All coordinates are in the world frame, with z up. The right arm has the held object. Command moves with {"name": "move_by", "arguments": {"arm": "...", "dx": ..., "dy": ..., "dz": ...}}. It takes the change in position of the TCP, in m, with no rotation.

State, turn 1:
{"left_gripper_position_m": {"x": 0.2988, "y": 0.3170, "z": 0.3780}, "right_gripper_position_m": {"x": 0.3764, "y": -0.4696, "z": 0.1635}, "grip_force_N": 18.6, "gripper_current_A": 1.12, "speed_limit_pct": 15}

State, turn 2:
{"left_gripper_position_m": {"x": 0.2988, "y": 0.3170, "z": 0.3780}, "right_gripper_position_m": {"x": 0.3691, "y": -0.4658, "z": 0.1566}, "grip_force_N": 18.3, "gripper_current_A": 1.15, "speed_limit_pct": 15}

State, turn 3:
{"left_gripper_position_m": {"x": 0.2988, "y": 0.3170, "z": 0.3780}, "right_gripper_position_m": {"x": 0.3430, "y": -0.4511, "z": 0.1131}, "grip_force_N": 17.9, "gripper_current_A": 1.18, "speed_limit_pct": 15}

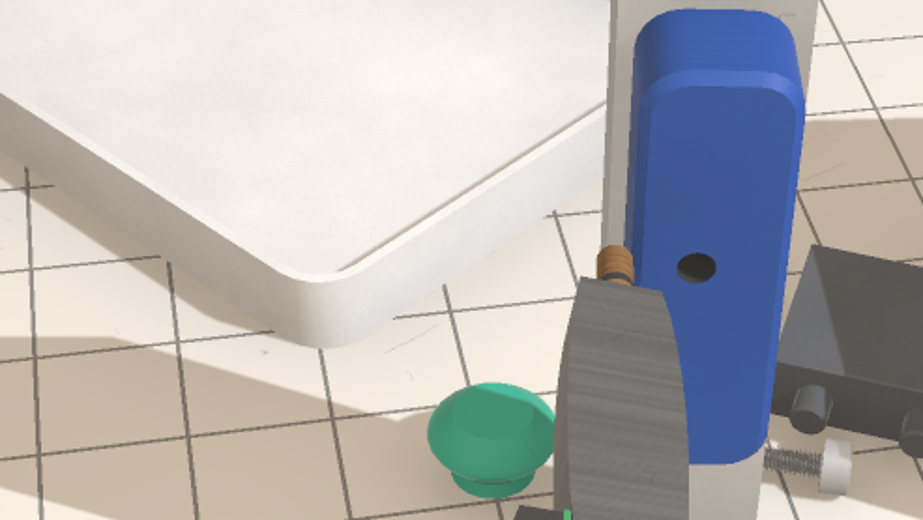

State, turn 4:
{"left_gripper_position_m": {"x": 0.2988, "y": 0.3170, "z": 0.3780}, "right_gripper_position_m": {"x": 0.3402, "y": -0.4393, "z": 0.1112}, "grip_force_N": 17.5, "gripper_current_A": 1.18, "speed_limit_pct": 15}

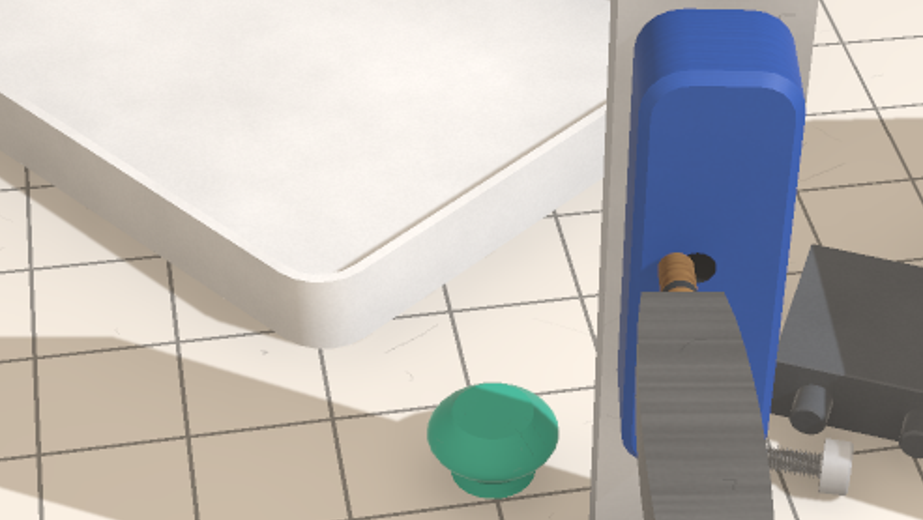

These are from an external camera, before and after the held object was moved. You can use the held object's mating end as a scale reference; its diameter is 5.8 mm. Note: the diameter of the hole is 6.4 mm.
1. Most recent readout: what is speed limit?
15%
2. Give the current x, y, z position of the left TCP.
{"x": 0.2988, "y": 0.3170, "z": 0.3780}
